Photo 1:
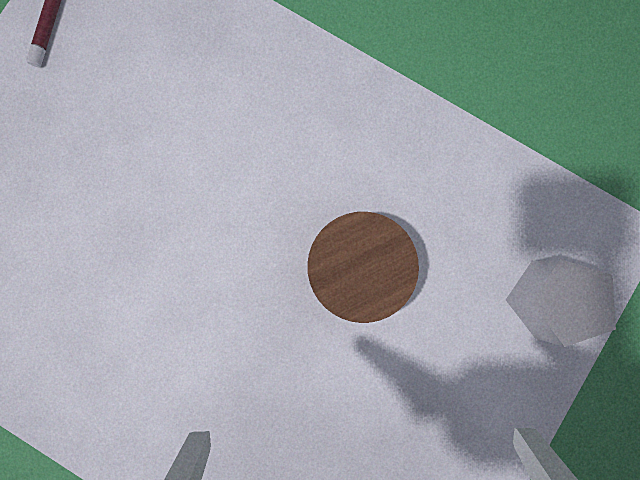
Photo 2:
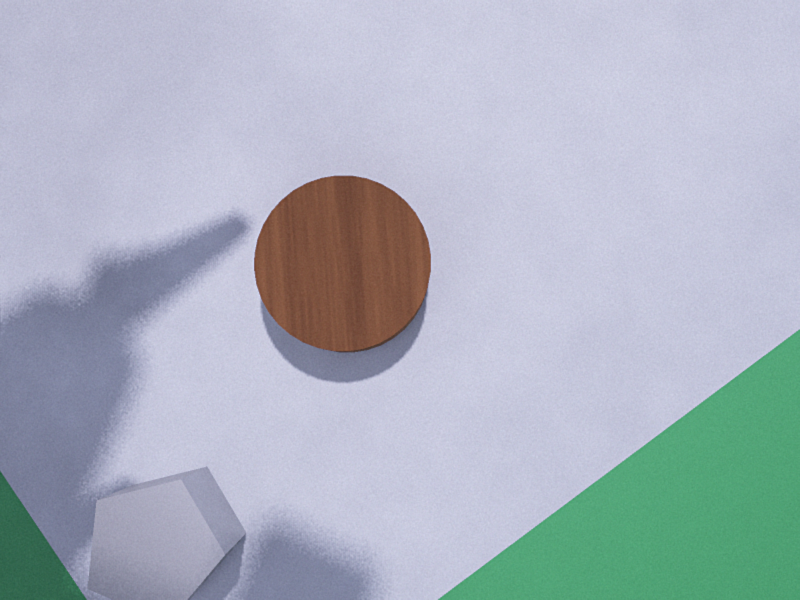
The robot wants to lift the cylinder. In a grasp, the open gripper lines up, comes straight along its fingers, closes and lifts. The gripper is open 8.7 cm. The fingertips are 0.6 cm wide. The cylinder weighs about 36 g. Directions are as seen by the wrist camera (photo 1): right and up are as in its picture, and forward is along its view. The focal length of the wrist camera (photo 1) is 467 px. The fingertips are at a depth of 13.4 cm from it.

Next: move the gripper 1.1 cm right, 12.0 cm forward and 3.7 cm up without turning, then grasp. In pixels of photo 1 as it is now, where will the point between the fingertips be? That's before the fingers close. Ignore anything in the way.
(362, 275)

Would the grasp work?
Yes
